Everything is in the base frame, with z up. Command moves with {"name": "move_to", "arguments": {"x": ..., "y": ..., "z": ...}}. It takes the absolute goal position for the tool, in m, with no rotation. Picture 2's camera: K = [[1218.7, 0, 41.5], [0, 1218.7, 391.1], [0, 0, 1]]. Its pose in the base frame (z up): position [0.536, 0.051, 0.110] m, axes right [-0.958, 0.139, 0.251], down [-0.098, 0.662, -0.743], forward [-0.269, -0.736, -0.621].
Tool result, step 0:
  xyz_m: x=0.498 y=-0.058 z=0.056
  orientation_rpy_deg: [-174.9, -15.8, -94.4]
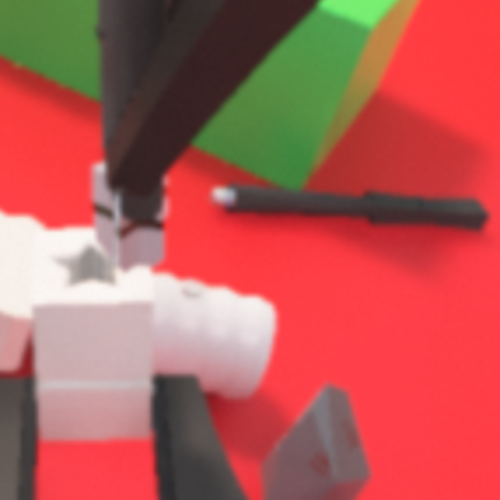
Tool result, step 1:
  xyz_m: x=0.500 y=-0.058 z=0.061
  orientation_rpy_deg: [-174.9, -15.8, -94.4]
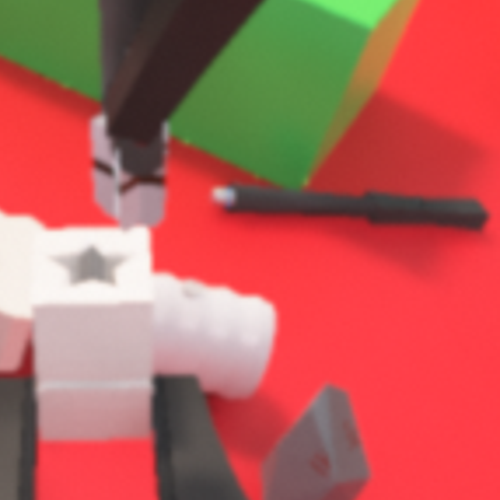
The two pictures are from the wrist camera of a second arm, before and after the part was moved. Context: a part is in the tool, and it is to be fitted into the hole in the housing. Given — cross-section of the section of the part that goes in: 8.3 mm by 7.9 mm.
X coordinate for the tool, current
0.500
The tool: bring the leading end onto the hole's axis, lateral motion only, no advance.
{"name": "move_to", "arguments": {"x": 0.504, "y": -0.064, "z": 0.060}}
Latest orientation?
[-174.9, -15.8, -94.4]
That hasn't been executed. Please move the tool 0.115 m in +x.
{"name": "move_to", "arguments": {"x": 0.615, "y": -0.058, "z": 0.061}}
